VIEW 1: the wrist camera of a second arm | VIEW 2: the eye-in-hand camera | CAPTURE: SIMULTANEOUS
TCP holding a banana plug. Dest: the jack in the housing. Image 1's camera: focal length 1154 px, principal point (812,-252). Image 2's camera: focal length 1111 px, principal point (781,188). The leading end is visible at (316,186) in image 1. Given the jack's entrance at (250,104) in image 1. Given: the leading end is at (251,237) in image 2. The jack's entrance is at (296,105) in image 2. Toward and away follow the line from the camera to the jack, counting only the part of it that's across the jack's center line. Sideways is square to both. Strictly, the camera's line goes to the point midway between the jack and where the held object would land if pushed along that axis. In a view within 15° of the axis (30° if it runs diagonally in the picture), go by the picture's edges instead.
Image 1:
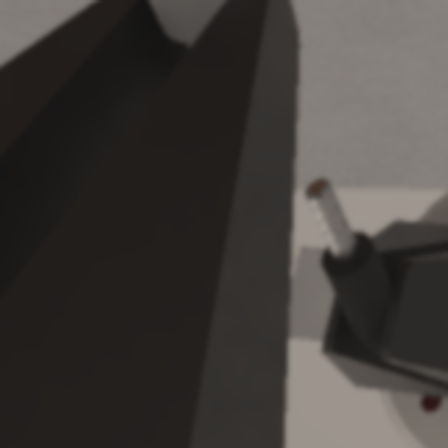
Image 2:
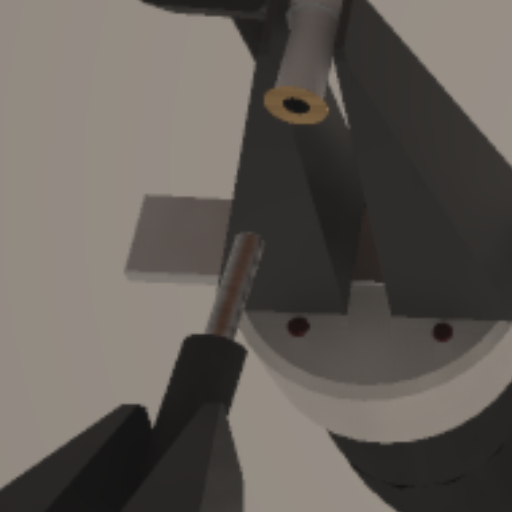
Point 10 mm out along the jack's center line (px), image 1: (269,149)
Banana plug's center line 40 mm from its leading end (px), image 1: (380,325)
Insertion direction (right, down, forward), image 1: [0.02, -0.81, -0.58]
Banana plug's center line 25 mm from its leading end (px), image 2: (200,393)
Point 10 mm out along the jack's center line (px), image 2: (284,152)
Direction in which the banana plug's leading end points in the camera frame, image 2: [0.02, -0.83, 0.55]
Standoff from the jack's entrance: 32.0 mm
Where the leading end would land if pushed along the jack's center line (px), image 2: (295,73)
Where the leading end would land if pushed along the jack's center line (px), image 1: (263,53)

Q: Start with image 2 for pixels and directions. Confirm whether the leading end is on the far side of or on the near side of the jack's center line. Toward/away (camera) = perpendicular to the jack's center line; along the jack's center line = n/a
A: Near side

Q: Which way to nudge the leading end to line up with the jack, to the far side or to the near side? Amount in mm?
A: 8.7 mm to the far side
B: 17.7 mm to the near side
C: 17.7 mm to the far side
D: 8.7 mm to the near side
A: A

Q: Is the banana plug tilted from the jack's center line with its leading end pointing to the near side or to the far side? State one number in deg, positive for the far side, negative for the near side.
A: -2

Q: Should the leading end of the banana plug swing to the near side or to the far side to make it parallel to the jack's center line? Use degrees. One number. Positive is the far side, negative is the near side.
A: 2

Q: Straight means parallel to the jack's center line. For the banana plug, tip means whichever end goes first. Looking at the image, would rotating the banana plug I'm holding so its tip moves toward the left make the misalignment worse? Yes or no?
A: No

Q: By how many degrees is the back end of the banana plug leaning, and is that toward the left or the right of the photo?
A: 3°, toward the left.

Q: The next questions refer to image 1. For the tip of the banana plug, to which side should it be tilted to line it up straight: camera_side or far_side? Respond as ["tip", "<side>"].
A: ["tip", "camera_side"]

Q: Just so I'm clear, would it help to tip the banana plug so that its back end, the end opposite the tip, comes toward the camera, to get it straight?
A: No
